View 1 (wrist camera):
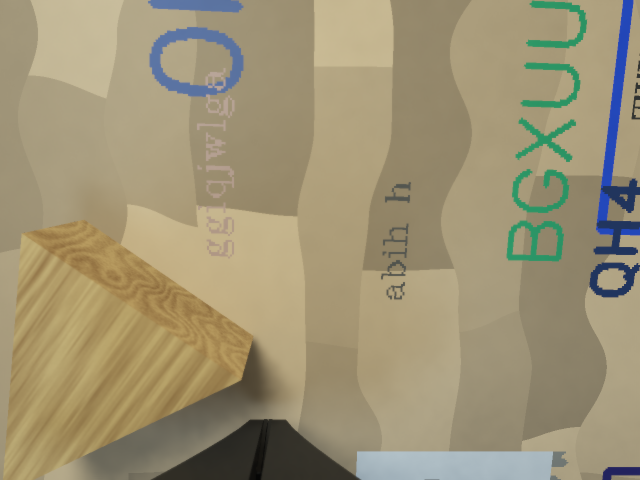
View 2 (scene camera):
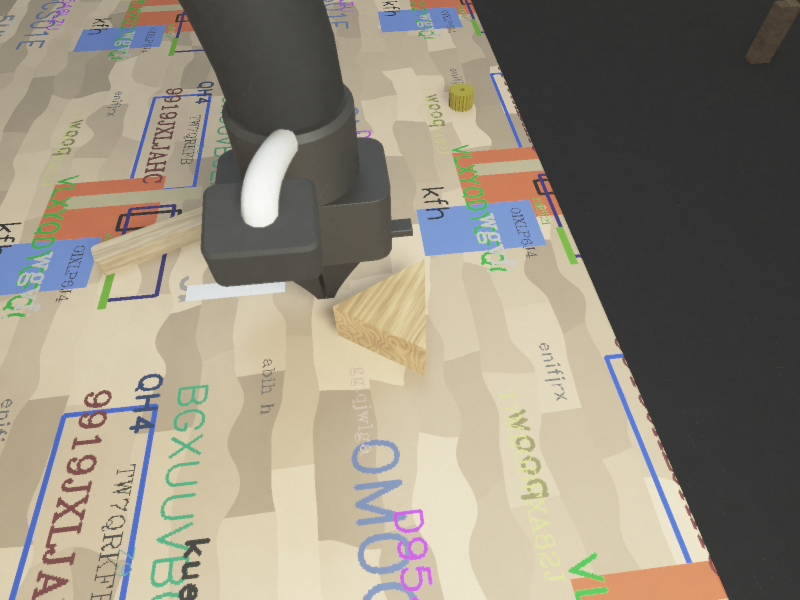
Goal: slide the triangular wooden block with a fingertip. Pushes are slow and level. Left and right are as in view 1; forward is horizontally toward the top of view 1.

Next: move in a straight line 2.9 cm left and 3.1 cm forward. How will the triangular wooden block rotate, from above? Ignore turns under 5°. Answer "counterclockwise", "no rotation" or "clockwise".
counterclockwise
